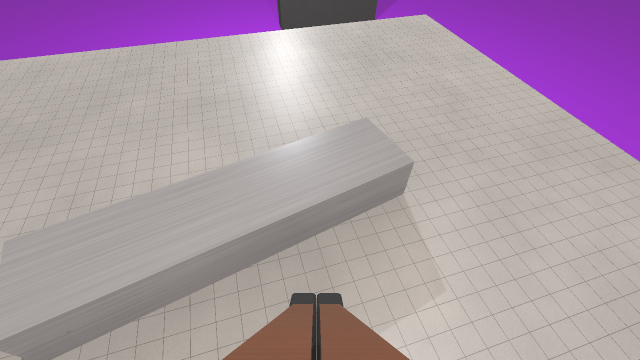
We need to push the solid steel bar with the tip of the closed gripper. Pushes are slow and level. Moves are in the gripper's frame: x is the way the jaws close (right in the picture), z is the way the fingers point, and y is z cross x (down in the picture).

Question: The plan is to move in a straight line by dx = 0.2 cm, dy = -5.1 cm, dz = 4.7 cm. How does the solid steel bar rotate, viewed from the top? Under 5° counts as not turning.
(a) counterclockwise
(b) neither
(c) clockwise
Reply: a
